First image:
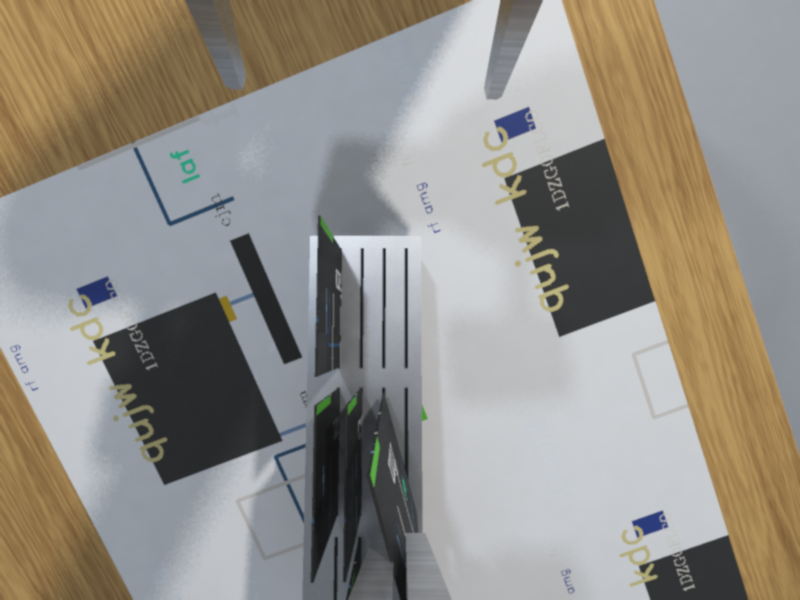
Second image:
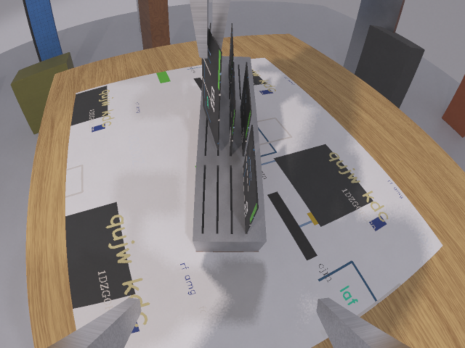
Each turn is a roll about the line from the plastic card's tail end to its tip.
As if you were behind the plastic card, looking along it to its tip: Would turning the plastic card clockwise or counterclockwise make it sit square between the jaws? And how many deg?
15 degrees clockwise
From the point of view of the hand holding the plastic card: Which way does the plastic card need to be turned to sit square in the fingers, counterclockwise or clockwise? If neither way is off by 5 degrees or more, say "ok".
Clockwise
